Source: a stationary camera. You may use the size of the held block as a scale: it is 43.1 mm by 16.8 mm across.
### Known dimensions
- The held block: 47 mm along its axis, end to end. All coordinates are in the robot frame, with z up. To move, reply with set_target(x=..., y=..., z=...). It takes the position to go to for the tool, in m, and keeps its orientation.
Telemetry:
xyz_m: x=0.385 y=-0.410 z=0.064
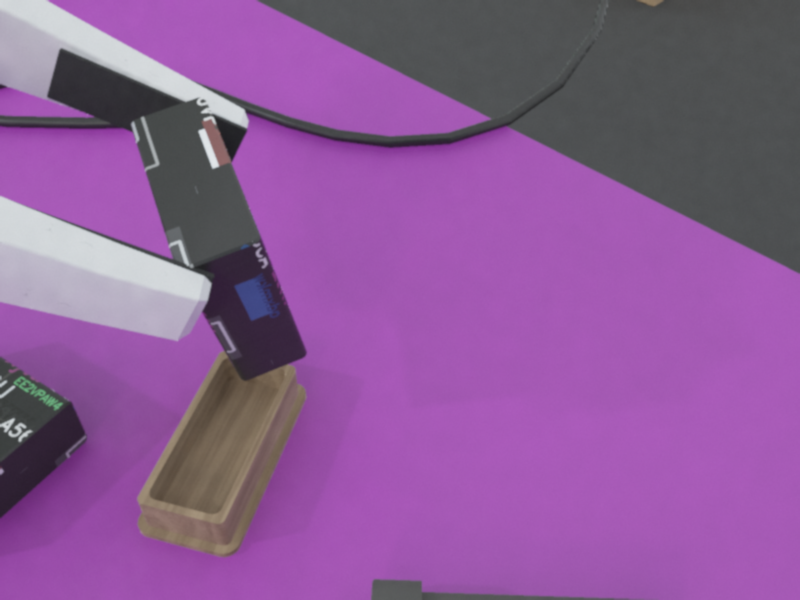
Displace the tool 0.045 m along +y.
set_target(x=0.385, y=-0.365, z=0.064)
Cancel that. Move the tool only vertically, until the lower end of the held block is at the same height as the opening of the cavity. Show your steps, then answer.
Now at x=0.385 y=-0.410 z=0.064
Move by x=0.000 y=0.000 z=-0.019
x: 0.385 + 0.000 = 0.385
y: -0.410 + 0.000 = -0.410
z: 0.064 - 0.019 = 0.045
Final answer: set_target(x=0.385, y=-0.410, z=0.045)
